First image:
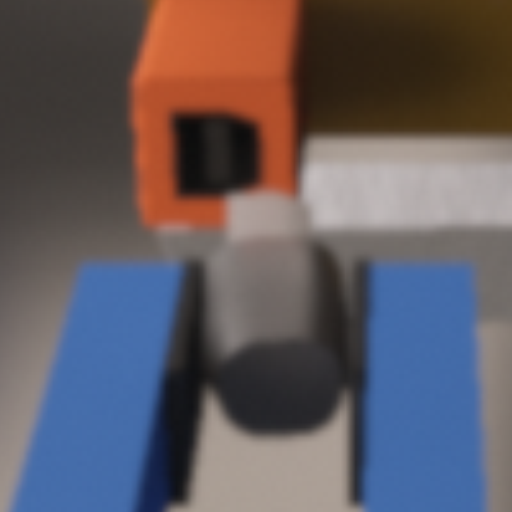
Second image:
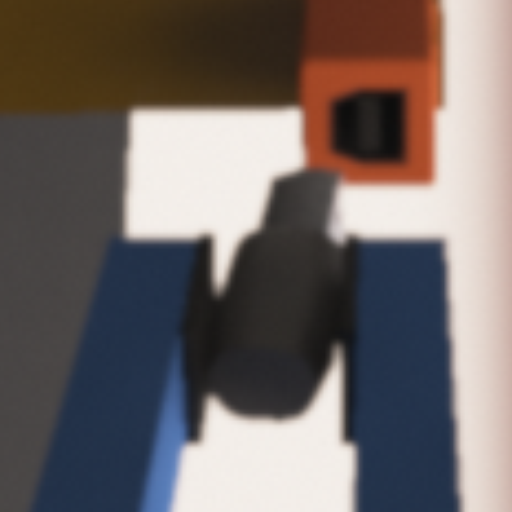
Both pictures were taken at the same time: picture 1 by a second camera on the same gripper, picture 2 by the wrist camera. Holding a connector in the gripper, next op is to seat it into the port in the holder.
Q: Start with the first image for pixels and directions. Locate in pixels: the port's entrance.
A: (217, 154)
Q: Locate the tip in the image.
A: (269, 234)
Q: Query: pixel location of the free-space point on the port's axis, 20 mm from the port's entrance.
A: (198, 250)
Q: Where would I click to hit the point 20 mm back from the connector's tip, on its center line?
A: (276, 329)
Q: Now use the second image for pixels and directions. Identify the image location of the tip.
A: (307, 200)
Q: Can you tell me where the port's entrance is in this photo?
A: (368, 126)
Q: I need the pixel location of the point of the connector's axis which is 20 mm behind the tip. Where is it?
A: (280, 315)
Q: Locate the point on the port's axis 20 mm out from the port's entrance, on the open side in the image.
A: (366, 212)
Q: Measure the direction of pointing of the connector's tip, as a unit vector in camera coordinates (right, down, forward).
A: [0.09, -0.47, 0.88]
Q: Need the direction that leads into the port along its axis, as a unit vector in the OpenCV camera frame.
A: [0.00, -0.40, 0.92]
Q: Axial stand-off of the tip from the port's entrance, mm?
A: 17.0 mm
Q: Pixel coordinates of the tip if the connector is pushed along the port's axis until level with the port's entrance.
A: (314, 127)
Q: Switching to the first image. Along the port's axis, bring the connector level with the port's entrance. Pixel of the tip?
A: (280, 153)
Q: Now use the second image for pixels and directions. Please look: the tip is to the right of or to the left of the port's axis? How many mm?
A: 6.0 mm left
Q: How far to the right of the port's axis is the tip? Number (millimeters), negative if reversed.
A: -6.0
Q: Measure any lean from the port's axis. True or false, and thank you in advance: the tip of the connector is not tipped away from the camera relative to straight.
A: True
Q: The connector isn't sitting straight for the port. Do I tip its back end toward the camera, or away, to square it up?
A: Toward
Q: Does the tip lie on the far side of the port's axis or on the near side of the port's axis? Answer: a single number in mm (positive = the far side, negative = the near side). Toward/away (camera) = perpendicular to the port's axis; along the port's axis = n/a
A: 0.5
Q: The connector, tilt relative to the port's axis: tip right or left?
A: Right
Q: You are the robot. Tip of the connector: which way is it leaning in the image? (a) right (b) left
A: a
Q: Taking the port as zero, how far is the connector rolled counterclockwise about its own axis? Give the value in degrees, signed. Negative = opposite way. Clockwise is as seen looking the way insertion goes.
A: -1
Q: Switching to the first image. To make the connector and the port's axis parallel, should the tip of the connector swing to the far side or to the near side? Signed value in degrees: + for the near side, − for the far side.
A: 5
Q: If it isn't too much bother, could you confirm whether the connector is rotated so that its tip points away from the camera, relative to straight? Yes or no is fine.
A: Yes
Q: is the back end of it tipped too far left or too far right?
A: right
